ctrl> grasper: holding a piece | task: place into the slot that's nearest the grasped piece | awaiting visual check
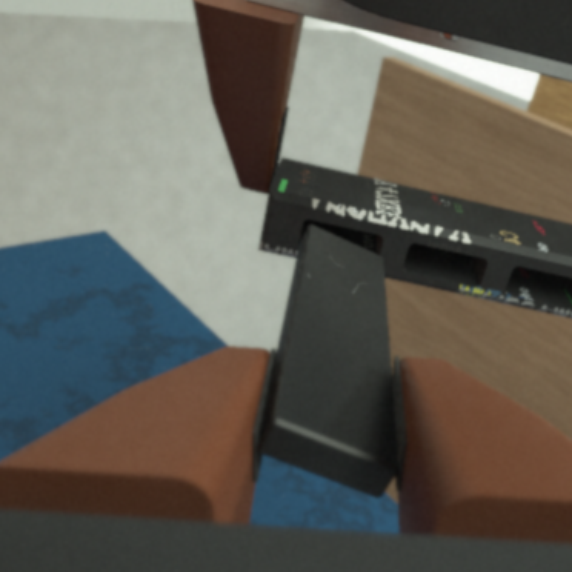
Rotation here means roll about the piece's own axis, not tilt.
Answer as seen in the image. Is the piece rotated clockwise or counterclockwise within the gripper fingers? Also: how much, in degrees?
22° clockwise

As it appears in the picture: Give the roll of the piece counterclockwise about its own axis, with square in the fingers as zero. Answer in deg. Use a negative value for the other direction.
-22

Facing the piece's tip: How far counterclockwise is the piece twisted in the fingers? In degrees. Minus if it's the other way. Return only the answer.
22
